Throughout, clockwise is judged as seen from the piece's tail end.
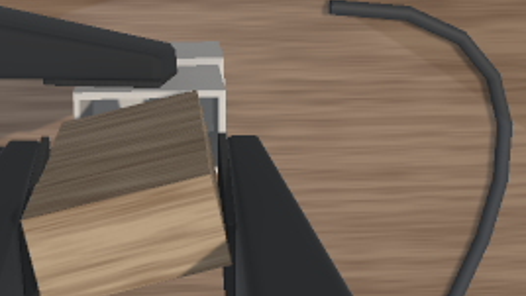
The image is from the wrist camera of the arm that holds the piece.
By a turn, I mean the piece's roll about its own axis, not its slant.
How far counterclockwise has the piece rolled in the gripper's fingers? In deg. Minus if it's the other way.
12.6
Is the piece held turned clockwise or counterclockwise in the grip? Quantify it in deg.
12.6° counterclockwise
